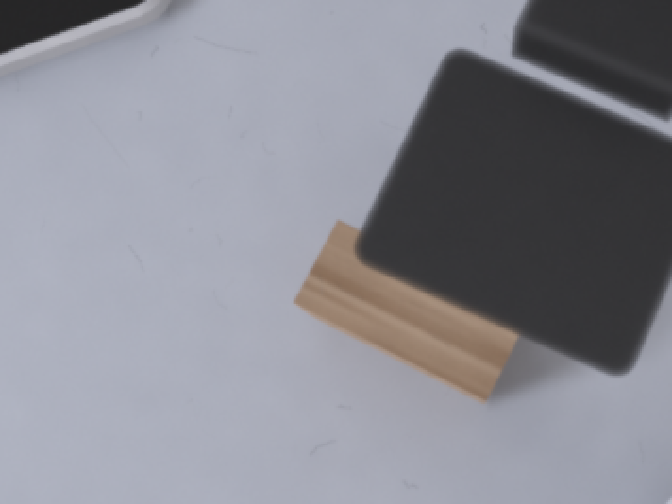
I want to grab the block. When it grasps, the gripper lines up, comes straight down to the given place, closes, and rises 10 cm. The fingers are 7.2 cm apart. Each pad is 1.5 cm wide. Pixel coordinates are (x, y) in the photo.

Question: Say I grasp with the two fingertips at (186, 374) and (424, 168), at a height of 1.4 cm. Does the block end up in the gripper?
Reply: No.
